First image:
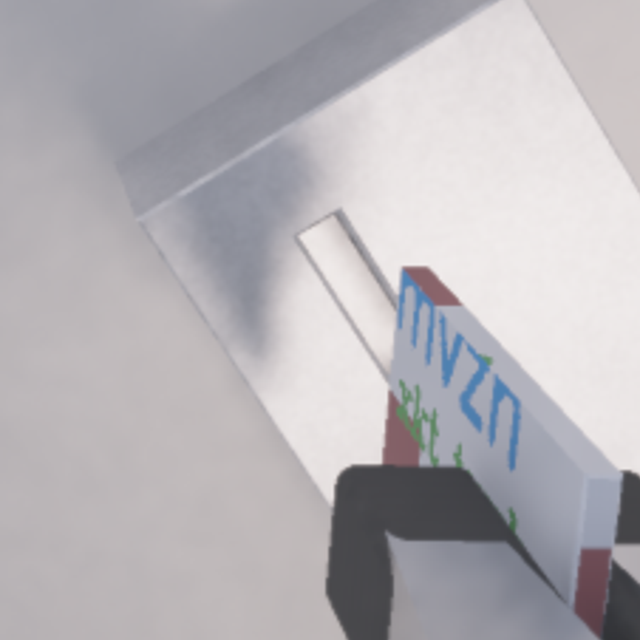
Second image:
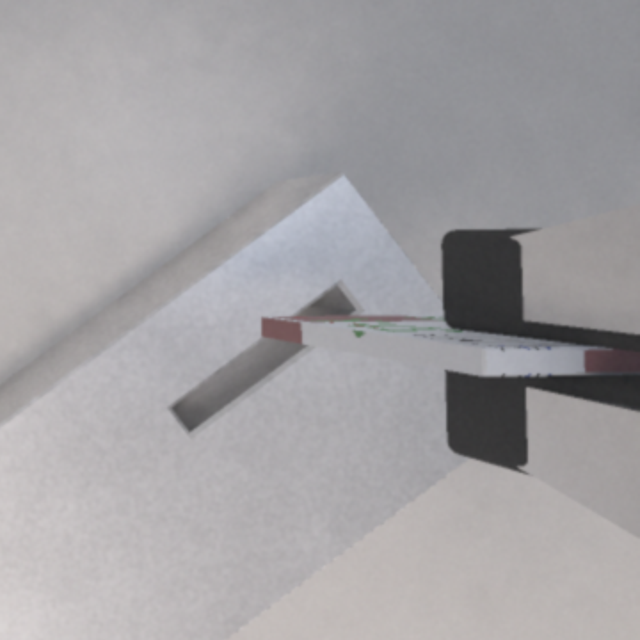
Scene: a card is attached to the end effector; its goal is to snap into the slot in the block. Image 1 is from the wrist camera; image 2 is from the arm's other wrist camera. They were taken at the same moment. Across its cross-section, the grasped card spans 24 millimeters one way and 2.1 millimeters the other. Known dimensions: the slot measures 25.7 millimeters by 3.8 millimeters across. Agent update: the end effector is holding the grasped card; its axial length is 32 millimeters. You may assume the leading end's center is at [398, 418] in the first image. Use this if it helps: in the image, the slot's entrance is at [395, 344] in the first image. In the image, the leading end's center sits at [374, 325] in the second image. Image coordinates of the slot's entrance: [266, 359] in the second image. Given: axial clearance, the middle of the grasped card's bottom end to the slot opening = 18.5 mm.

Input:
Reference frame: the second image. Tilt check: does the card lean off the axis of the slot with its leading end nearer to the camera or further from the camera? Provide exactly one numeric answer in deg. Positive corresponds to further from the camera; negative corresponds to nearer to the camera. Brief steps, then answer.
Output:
If it were straight, the card would be seen about 31° from end-on
It's seen about 32° from end-on
Its tail end leans 32 - 31 = 1° further from the camera, so its leading end points nearer to the camera
Answer: -1
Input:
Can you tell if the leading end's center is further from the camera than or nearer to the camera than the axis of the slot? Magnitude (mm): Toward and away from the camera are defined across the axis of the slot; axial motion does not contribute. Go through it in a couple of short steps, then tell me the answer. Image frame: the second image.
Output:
The second image: leading end at [374, 325], slot at [266, 359]
The first image: leading end at [398, 418], slot at [395, 344]
Let g be the gap along the axis, d the offset away from the second image's camera, and s the offset downward in the second image
s ≈ -5.5 mm
In the second image it looks 9.4 mm out along the axis: 0.45 g + 0.89 d + 0.04 s = 9.4
In the first image it looks 4.6 mm out along the axis: 0.48 g - 0.62 d + 0.63 s = 4.6
Solving: g = 18.6 mm, d = 1.4 mm
Answer: 1.4 mm further
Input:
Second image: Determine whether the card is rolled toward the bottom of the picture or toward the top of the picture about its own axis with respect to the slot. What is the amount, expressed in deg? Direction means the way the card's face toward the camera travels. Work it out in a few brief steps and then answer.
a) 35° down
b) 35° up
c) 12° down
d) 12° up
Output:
Across its leading end, its midline runs from [374, 315] to [374, 335]
Matched to the slot, that would run from [368, 317] to [380, 333]
So it's rolled about 35° toward the top of the picture
Answer: b
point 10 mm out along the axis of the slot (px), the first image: [430, 396]
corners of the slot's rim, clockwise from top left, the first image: [300, 238], [338, 214], [487, 447], [449, 469]
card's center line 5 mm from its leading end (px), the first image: [420, 449]
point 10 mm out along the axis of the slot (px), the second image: [310, 367]
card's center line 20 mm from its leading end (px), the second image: [520, 344]
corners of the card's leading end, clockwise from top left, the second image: [260, 316], [487, 313], [488, 333], [260, 336]
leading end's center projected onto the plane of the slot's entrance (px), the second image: [282, 316]
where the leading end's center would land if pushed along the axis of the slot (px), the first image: [337, 319]
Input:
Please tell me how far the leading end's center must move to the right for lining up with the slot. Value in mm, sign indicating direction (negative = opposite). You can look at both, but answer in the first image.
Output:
5.1
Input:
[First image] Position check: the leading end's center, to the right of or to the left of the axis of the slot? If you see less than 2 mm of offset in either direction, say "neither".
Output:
left
